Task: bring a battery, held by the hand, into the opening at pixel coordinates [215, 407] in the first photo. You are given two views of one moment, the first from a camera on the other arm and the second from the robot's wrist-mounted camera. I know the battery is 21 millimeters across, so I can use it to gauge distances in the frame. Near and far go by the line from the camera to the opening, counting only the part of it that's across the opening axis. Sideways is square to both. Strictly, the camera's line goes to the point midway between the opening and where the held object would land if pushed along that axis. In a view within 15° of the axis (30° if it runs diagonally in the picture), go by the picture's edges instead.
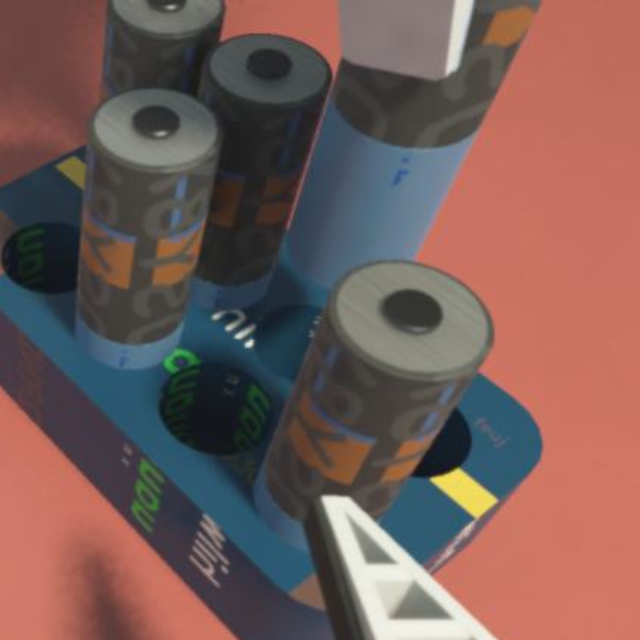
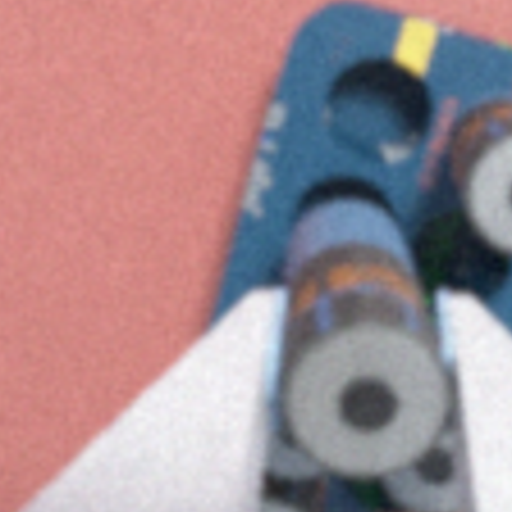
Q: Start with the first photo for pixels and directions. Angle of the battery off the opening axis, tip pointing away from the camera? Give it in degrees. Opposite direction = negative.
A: 3
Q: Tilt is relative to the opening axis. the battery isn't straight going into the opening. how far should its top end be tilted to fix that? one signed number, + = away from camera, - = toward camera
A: +3°
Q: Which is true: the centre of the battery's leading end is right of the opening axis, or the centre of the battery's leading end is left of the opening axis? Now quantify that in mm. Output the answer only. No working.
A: Right, 13 mm
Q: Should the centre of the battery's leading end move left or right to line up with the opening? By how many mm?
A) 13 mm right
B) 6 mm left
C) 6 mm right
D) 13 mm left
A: D
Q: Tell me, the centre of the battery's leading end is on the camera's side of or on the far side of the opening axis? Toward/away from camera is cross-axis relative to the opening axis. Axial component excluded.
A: Far side
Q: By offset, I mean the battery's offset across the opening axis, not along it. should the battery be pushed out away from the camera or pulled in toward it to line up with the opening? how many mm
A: pulled in toward the camera, 20 mm
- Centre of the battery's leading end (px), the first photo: (348, 248)
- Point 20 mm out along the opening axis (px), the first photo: (236, 336)
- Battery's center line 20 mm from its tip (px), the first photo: (385, 155)
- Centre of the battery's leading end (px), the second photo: (346, 258)
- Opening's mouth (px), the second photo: (461, 259)
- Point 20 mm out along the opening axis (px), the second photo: (469, 287)
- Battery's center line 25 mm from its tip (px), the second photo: (352, 297)
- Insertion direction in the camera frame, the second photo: [0.00, -0.25, 0.97]
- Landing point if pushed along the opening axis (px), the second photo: (348, 223)
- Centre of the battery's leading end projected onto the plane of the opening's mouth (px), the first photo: (308, 349)
